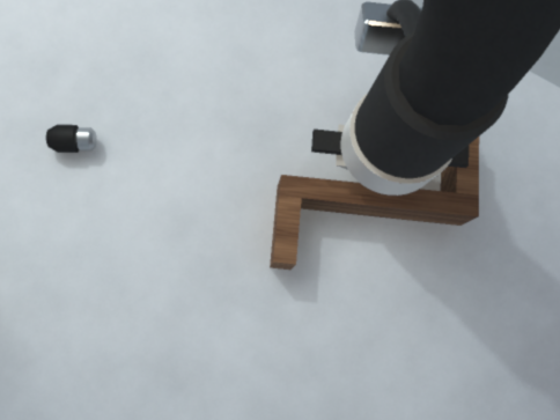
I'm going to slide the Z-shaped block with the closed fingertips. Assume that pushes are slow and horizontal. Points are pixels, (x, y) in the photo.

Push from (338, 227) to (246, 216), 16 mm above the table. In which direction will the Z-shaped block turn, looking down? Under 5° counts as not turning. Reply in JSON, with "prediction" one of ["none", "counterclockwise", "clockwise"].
{"prediction": "clockwise"}
